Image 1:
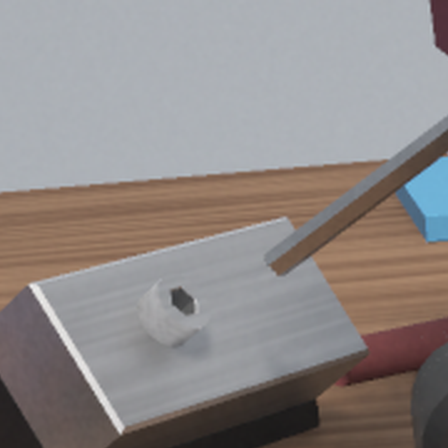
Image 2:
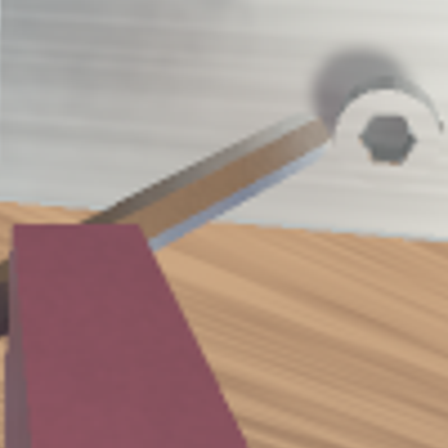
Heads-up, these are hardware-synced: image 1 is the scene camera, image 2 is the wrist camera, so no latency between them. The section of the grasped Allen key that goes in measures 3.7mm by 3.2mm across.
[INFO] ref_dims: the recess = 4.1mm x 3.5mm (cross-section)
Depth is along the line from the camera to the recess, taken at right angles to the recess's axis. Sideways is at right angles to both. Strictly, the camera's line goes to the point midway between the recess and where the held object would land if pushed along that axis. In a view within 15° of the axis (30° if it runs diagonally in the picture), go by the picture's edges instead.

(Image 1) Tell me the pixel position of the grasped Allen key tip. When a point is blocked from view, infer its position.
[272, 266]

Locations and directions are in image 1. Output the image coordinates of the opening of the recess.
[184, 301]

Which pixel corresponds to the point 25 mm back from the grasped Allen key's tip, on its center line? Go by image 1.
[429, 147]

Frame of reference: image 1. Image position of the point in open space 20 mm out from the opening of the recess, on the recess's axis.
[279, 215]

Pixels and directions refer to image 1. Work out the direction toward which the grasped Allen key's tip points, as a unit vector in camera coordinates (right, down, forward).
[-0.80, 0.55, 0.25]

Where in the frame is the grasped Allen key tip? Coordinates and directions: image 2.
[309, 135]

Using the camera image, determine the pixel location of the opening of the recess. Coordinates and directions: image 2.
[387, 139]

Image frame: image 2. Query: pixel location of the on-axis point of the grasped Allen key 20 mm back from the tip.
[173, 207]

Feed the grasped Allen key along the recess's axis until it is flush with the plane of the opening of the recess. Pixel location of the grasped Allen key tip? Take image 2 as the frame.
[318, 101]

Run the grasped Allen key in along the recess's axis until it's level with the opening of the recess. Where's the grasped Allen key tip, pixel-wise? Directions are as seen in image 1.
[222, 310]

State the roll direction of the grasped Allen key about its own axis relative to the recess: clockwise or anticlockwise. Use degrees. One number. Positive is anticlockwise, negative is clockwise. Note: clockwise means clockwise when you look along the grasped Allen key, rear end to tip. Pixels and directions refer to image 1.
+1

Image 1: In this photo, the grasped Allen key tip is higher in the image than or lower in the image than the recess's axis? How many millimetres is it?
Lower, 4.0 mm

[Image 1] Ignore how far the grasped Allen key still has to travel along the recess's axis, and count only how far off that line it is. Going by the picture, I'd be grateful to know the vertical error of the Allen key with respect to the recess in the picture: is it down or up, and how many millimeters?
Down, 4.0 mm

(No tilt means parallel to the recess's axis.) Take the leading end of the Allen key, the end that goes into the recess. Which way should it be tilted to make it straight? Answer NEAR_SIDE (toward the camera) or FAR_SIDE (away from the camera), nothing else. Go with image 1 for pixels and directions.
FAR_SIDE

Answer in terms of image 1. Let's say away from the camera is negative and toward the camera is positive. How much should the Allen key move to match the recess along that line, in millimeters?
+4.3 mm

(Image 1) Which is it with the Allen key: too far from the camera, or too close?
Too far from the camera, 4.3 mm.
